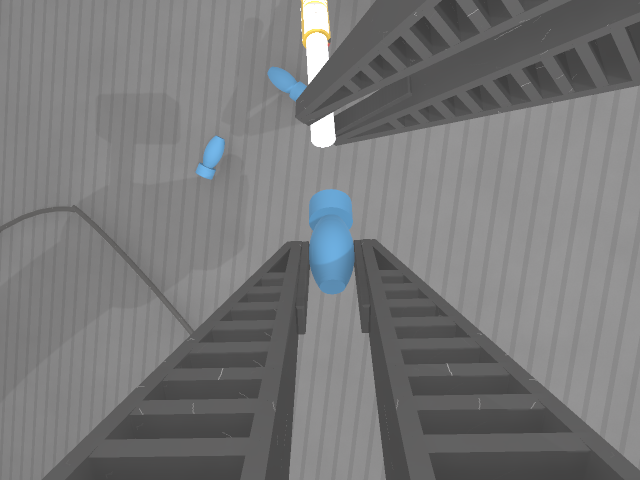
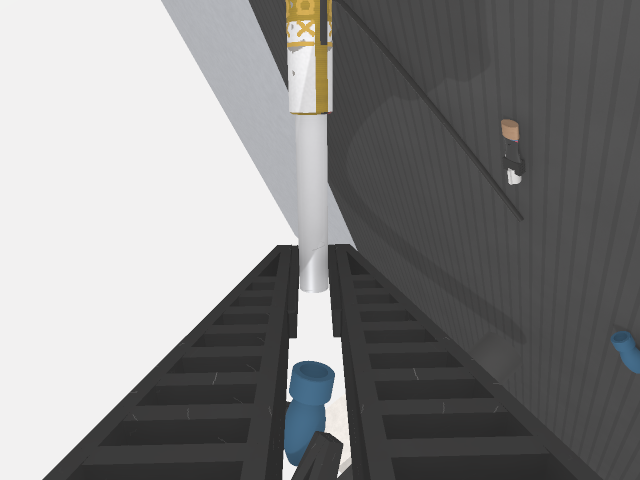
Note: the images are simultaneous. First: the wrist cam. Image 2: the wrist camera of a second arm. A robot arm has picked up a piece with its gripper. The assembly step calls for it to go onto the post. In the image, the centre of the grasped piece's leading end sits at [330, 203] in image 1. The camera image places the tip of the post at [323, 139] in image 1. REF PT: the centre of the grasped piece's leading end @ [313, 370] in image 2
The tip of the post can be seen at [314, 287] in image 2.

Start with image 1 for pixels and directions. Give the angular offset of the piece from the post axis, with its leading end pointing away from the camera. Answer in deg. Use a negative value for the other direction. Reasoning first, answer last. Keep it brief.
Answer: Leading end at [330, 203]
30 mm back along its center line: [332, 277]
If it were straight, that would be at [336, 287]
The difference has a component of 8.0 px closer to the camera
At about 1.35 px/mm, that's 8.0 / 1.35 = 5.9 mm
Its back end leans asin(5.9 / 30) = 11° that way, so its leading end points farther from the camera
Answer: 11

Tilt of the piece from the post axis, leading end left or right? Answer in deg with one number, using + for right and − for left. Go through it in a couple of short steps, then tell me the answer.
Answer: Leading end at [330, 203]
30 mm back along its center line: [332, 277]
If it were straight, that would be at [336, 287]
The difference has a component of 3.5 px left
At about 3.36 px/mm, that's 3.5 / 3.36 = 1.0 mm
Its back end leans asin(1.0 / 30) = 2° that way, so its leading end points right
Answer: 2

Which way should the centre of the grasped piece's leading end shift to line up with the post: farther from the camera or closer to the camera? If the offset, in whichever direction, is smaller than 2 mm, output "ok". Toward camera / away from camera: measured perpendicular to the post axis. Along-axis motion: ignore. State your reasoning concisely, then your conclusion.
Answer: Image 1: leading end at [330, 203], post at [323, 139]
Image 2: leading end at [313, 370], post at [314, 287]
Let g be the gap along the axis, d the offset away from image 1's camera, and s the offset to the right in image 1
s ≈ 0.8 mm
In image 1 it looks 21.1 mm out along the axis: 0.76 g + 0.65 d = 21.1
In image 2 it looks 27.1 mm out along the axis: 0.92 g - 0.26 d + 0.31 s = 27.1
Solving: g = 28.8 mm, d = -1.3 mm
Answer: ok
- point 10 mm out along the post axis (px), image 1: [324, 161]
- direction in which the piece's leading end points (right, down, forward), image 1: [0.00, -0.77, 0.64]
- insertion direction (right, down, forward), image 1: [-0.05, -0.88, 0.48]
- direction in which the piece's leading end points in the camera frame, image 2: [0.16, -0.96, -0.21]
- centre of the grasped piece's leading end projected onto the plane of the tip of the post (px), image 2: [312, 289]
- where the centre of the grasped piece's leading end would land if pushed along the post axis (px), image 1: [325, 136]
